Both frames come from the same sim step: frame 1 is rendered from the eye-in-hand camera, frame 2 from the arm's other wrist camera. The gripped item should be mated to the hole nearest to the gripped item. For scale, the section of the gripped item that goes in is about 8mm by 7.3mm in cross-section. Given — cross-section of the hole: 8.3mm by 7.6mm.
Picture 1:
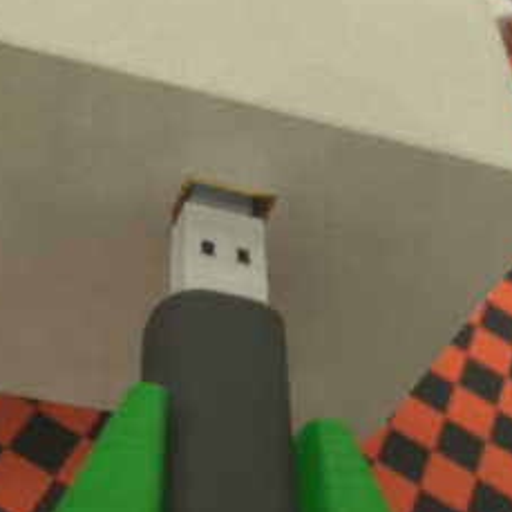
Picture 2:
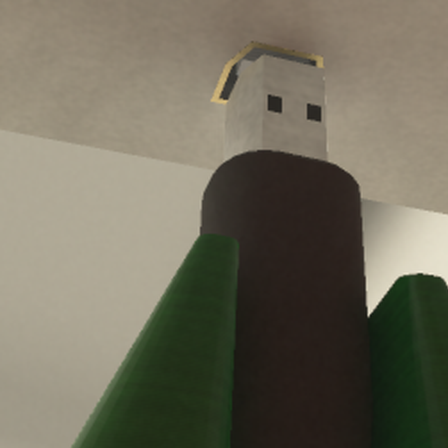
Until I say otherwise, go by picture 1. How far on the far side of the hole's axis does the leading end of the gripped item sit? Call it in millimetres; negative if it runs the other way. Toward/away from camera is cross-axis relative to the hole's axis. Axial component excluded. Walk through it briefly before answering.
Picture 1: tip at [212, 233], hole at [219, 215]
Picture 2: tip at [280, 86], hole at [273, 80]
Let g be the gap along the axis, d the offset away from picture 1's camera, and s the offset to the right in picture 1
s ≈ -0.7 mm
In picture 1 it looks 1.7 mm out along the axis: 0.71 g + 0.7 d = 1.7
In picture 2 it looks 0.5 mm out along the axis: 0.74 g - 0.68 d + 0.02 s = 0.5
Solving: g = 1.5 mm, d = 0.9 mm
Final answer: 0.9
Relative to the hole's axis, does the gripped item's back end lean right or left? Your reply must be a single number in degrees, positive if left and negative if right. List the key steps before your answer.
Tip at [212, 233]
20 mm back along its center line: [214, 401]
If it were straight, that would be at [214, 401]
The difference has a component of 0.0 px left
At about 11.51 px/mm, that's 0.0 / 11.51 = 0.0 mm
Its back end leans asin(0.0 / 20) = 0° that way
Final answer: 0
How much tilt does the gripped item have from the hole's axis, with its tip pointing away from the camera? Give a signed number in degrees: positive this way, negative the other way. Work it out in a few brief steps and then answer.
If it were straight, the gripped item would be seen about 47° from end-on
It's seen about 47° from end-on
Its back end leans 47 - 47 = 0°
Final answer: 0
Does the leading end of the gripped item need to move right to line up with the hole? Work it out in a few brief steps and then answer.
Tip at [212, 233], hole at [219, 215]
Gap along the axis ≈ 1.5 mm
Pushed straight in, it lands at [212, 222]
Its miss has a component of 6.9 px left
Scale that way ≈ 9.95 px/mm
Offset = 6.9 / 9.95 = 0.7 mm
Final answer: yes
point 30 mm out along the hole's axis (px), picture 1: [223, 482]
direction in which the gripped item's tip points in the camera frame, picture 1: [-0.01, -0.75, 0.66]
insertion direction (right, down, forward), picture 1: [-0.01, -0.75, 0.66]
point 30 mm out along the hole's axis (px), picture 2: [272, 378]
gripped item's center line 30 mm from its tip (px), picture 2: [281, 391]
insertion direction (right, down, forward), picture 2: [-0.01, -0.75, 0.66]
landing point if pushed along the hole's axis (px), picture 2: [280, 73]
